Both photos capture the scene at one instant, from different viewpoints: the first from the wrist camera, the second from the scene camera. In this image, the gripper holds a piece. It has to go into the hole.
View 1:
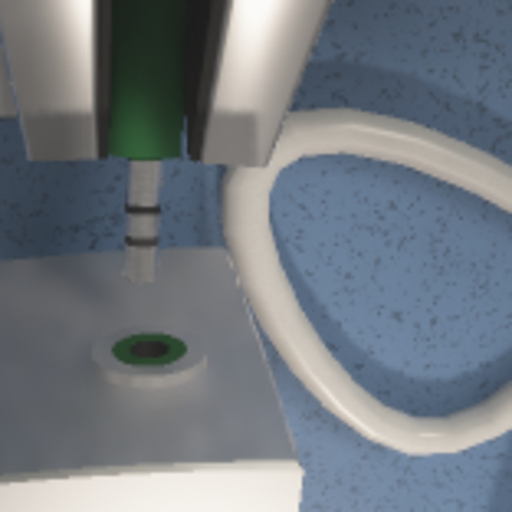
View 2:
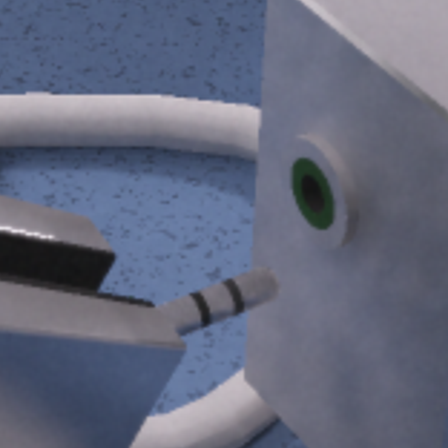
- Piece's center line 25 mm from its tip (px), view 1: (147, 50)
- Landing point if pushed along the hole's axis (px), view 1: (142, 313)

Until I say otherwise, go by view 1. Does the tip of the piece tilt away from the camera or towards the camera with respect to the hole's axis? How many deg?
Towards, 5 degrees
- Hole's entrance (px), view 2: (312, 193)

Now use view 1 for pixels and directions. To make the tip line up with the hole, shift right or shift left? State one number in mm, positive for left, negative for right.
-0.5

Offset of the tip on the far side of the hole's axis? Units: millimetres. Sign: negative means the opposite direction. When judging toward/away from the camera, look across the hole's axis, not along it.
8.7

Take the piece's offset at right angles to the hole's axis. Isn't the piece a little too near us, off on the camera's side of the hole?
No
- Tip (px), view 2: (273, 280)

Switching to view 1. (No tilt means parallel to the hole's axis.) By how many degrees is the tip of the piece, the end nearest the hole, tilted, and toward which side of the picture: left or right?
5° to the left
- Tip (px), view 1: (140, 279)
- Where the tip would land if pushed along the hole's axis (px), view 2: (308, 267)
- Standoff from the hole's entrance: 4.1 mm
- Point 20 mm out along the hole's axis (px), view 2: (131, 260)
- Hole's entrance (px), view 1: (149, 349)
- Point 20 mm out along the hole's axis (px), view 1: (138, 158)
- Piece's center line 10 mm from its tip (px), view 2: (181, 316)
